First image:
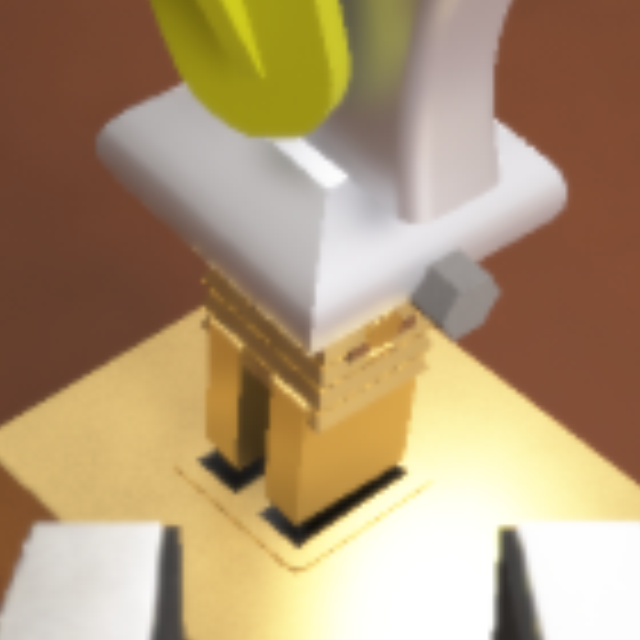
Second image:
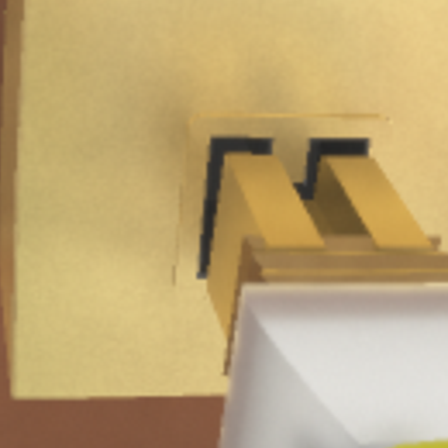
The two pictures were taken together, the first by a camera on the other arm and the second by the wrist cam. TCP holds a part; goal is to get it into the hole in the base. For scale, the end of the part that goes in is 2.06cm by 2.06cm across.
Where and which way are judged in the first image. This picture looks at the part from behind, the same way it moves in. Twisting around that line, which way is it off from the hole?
Clockwise.

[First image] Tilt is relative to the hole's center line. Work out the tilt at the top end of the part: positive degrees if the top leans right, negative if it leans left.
+2°

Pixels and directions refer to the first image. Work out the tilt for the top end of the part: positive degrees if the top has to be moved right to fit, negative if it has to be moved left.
-2°

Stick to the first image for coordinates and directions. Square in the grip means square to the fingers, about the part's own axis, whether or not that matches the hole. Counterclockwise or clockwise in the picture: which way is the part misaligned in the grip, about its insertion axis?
clockwise

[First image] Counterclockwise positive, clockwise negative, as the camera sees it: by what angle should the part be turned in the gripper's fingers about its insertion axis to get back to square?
21°

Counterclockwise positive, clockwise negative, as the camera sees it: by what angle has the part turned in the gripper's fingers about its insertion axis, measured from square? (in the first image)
-21°
